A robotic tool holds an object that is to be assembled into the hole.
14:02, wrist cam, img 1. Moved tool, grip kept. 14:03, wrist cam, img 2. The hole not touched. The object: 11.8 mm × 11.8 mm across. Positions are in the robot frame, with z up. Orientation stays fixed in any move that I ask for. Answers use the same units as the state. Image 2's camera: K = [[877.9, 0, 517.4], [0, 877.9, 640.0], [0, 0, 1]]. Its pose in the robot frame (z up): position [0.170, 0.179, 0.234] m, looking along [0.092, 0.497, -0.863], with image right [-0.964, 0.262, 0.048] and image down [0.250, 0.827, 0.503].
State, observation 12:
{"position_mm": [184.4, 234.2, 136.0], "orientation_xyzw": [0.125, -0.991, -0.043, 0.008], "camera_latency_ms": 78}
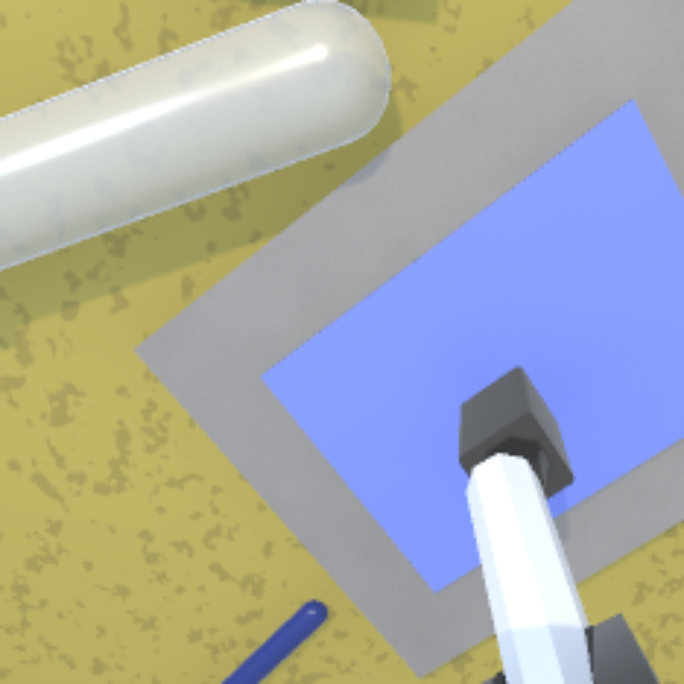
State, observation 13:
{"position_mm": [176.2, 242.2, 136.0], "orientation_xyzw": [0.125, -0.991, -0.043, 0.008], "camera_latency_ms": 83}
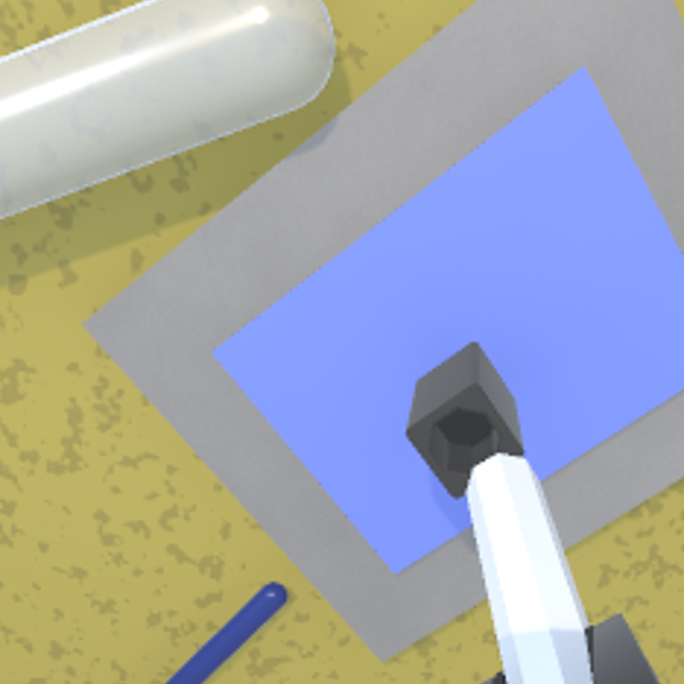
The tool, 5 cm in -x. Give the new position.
[126.2, 242.2, 136.0]

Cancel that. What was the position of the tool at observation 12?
[184.4, 234.2, 136.0]
